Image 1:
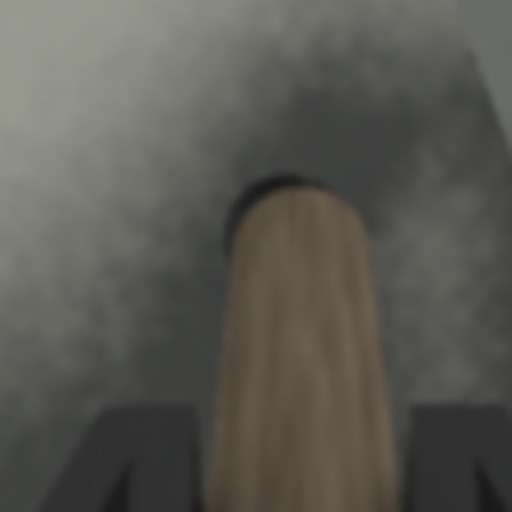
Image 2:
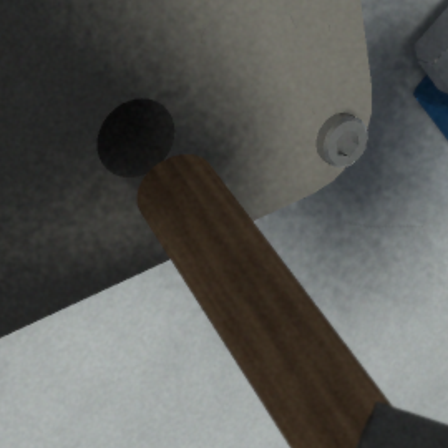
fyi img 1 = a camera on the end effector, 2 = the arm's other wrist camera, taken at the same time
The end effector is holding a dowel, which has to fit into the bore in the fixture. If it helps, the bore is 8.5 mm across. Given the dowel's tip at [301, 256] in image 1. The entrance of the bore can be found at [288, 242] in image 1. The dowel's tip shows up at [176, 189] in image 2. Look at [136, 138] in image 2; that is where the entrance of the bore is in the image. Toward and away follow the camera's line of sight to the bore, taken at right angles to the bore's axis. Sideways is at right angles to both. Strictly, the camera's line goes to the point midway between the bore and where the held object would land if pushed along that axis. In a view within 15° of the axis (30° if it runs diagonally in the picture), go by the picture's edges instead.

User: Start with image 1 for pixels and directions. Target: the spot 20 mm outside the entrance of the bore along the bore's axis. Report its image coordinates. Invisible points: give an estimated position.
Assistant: [202, 328]
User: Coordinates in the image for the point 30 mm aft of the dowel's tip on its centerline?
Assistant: [303, 432]
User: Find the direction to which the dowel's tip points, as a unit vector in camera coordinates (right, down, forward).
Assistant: [0.00, -0.44, 0.90]
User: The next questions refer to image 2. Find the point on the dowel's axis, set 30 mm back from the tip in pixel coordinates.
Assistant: [322, 398]
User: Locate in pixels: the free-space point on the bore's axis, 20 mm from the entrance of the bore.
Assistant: [233, 208]
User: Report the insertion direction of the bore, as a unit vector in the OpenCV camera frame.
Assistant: [-0.61, -0.26, 0.75]
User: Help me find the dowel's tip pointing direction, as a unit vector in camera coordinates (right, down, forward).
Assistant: [-0.53, -0.47, 0.71]
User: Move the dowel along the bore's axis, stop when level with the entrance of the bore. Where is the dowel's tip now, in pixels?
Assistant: [142, 163]
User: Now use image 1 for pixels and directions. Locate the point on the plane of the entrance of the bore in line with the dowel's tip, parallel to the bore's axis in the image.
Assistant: [330, 226]
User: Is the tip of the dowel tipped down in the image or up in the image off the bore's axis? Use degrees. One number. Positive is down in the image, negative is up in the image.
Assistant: -1.2
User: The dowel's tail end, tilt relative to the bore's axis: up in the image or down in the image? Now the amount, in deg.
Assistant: Down, 1.2°
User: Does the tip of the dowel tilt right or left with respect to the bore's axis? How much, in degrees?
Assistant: Left, 13.0°
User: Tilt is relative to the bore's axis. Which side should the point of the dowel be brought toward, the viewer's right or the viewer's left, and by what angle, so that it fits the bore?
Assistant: The viewer's right, 13.0°
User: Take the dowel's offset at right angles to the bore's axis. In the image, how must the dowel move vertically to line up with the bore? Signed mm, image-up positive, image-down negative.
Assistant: -1.1 mm
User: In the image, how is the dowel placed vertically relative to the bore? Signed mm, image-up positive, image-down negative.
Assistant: +1.1 mm
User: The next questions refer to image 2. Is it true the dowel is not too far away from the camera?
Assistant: No
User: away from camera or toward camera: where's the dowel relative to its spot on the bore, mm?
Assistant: away from camera, 2.4 mm
